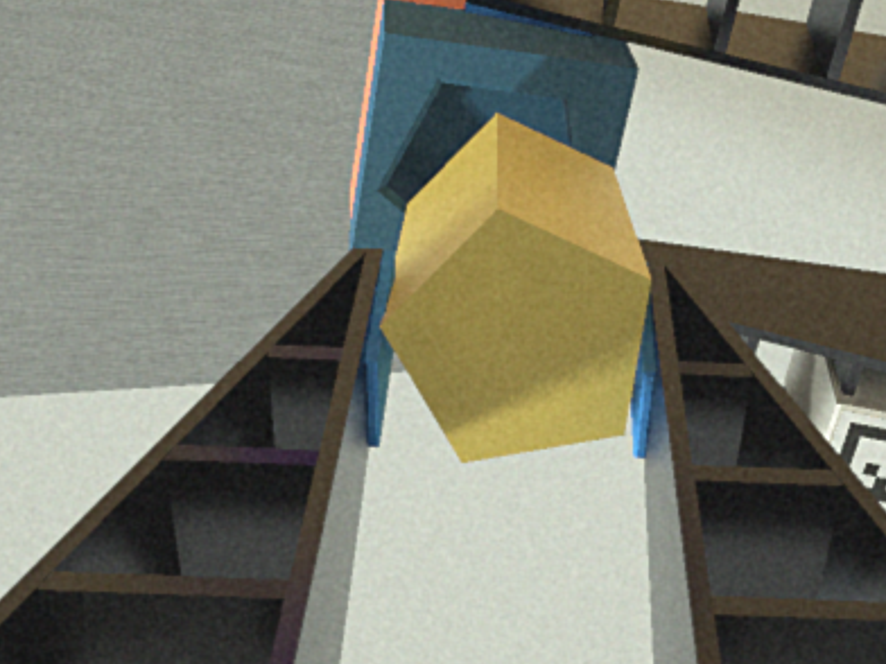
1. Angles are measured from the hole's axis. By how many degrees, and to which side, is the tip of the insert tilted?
2° to the right
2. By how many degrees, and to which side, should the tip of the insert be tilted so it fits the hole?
2° to the left
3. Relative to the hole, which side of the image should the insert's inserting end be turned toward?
Left
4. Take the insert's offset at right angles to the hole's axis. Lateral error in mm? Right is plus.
2.0 mm
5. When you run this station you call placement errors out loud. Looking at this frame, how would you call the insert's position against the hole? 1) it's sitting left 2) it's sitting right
2
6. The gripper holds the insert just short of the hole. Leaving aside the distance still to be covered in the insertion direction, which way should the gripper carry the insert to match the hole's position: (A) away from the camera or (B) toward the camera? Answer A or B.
B
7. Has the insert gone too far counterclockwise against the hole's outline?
No
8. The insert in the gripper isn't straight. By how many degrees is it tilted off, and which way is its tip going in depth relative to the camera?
13°, tip away from the camera
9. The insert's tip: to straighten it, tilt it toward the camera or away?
Toward, by 13°.
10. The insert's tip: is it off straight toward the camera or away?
Away, by 13°.
